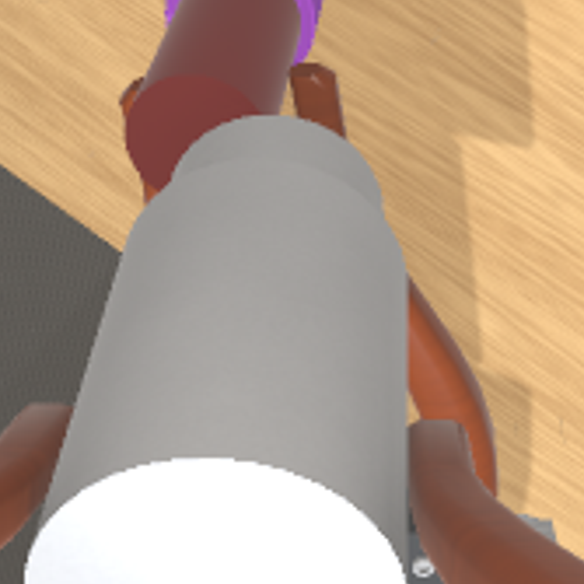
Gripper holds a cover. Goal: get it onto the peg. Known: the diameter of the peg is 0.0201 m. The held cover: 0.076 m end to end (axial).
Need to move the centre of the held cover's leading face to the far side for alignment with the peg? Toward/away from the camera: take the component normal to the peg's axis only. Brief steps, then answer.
Leading end at (276, 211), peg at (197, 141)
Gap along the axis ≈ 2.4 mm
Pushed straight on, it lands at (278, 202)
Its miss has a component of 35.3 px to the far side
Scale that way ≈ 6.25 px/mm
Offset = 35.3 / 6.25 = 5.6 mm
So: No
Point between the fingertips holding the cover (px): (246, 432)
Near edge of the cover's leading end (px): (305, 118)
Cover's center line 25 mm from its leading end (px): (261, 309)
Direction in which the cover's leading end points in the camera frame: [-0.03, -0.56, 0.82]
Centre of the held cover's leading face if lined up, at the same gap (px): (194, 149)
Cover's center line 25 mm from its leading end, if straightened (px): (254, 306)
